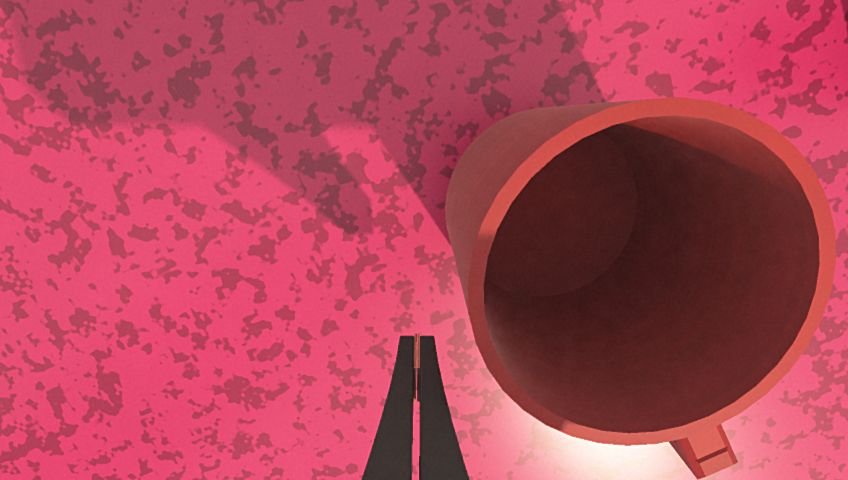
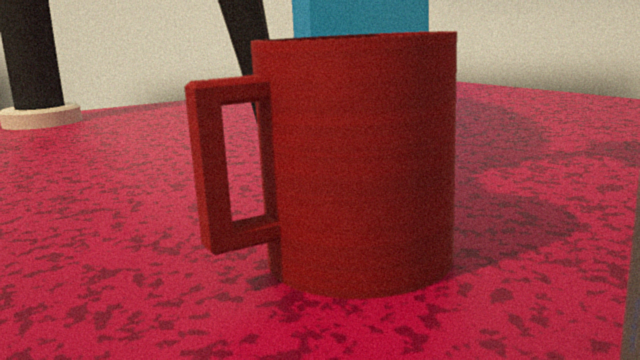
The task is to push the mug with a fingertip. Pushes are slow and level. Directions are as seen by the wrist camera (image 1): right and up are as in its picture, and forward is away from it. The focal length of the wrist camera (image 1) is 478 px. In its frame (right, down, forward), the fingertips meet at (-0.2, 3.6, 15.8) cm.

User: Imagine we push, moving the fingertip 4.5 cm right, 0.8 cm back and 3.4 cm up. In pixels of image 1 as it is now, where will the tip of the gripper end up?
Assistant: (559, 246)

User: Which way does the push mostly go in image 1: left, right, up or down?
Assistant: right

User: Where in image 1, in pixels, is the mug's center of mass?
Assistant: (581, 247)

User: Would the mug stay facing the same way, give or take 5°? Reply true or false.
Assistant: false
